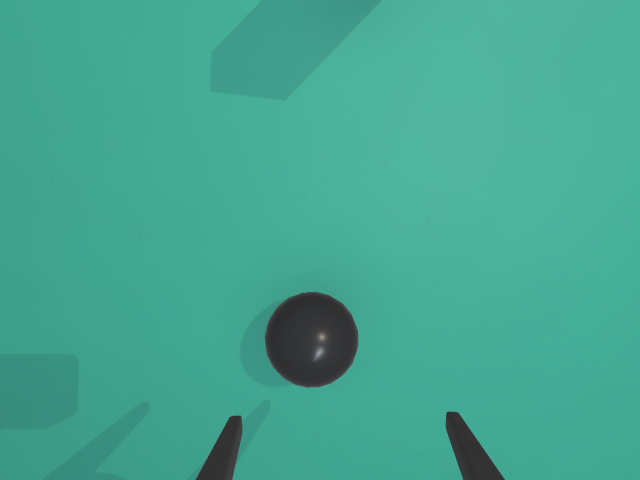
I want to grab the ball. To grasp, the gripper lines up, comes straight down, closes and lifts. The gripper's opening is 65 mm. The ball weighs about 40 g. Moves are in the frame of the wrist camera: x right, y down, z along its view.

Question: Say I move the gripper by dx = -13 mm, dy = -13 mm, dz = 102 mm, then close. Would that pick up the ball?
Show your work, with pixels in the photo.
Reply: Open fingertips: (247, 326) and (370, 324)
Their height above the table: 29 mm
Way in: clear.
The fingers overlap it by 20 mm from their tips.
Width at the pads: 45 mm
Once gripped, the pads press on it about 20° from head-on.
Weight: about 40 g
Center of mass: (311, 338), 10 mm horizontally from the middle of where it's gripped
The pads can hold that.
Answer: Yes

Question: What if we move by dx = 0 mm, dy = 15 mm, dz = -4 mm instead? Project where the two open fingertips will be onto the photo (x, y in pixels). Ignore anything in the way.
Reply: (240, 475) and (448, 472)

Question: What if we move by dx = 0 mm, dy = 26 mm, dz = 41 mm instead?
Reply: (258, 450) and (419, 447)
